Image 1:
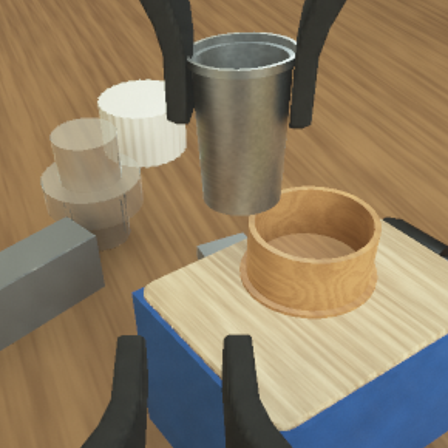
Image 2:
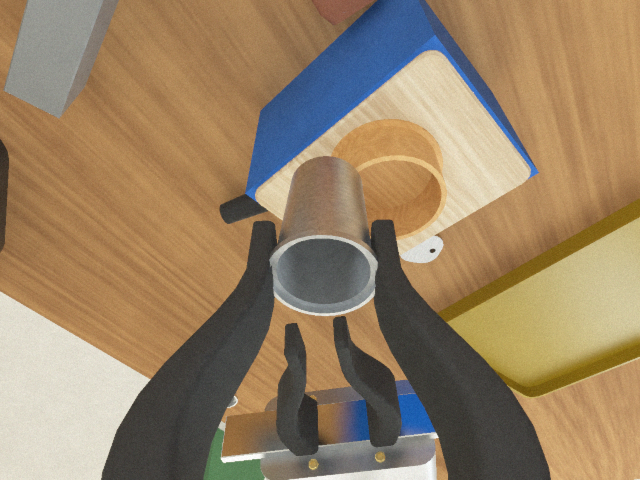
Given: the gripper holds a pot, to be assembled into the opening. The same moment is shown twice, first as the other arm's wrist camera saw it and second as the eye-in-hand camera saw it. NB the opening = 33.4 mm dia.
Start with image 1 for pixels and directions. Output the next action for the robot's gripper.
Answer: Swing the pot's back end 3° toward the camera, pivoting on its leading end. Shift the pot 21 mm right and 8 mm toward the camera. Then push it straight in.
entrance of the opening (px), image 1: (314, 222)
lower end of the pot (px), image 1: (241, 195)
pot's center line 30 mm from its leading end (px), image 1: (241, 90)
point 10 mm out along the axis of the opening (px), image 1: (318, 190)
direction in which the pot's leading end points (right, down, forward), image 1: [0.06, 0.72, 0.69]
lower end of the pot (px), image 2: (326, 187)
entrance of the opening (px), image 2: (390, 201)
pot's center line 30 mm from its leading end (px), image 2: (324, 251)
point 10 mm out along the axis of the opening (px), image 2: (394, 222)
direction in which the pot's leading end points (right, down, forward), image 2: [0.02, -0.65, 0.76]
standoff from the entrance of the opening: 2 mm
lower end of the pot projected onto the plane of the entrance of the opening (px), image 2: (326, 183)
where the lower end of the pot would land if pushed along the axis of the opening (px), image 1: (241, 201)
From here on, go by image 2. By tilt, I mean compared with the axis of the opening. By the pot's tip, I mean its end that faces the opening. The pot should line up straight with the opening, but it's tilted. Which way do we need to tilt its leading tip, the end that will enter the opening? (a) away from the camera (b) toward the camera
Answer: b
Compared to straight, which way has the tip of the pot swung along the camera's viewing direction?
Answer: Away from the camera
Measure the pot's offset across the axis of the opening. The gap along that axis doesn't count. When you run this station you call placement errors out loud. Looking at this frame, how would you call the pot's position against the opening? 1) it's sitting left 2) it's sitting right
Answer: 1
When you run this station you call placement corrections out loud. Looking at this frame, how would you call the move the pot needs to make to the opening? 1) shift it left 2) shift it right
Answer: 2
